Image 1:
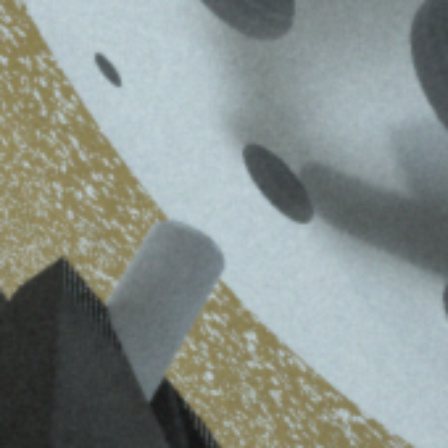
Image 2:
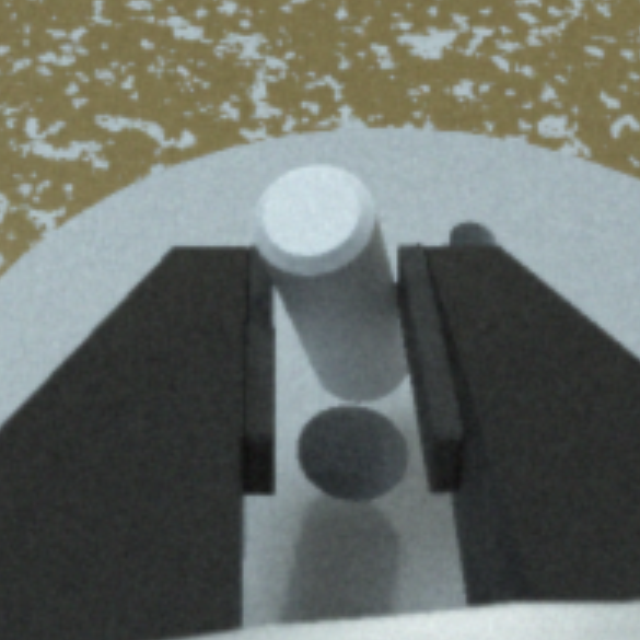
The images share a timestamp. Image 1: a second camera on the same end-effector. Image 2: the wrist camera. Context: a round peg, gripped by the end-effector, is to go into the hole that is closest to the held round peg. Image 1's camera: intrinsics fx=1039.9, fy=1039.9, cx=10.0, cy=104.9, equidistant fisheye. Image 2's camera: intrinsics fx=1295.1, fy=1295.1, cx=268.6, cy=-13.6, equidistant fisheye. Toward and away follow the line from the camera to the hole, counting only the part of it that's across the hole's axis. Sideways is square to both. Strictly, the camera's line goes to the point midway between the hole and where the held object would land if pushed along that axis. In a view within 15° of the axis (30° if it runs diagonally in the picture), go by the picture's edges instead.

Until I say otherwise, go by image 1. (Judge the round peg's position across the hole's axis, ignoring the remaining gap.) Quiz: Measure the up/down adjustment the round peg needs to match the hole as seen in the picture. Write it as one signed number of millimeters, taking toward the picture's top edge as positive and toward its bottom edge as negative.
-1.7 mm
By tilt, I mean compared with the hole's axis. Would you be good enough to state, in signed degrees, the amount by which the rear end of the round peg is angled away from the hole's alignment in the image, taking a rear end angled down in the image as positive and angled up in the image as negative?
+20°
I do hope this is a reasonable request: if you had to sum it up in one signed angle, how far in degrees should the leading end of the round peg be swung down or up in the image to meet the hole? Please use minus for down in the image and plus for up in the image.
-20°
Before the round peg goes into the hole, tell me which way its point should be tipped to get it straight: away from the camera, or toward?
Toward
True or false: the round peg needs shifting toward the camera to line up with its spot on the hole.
True
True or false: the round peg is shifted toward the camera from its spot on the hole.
False
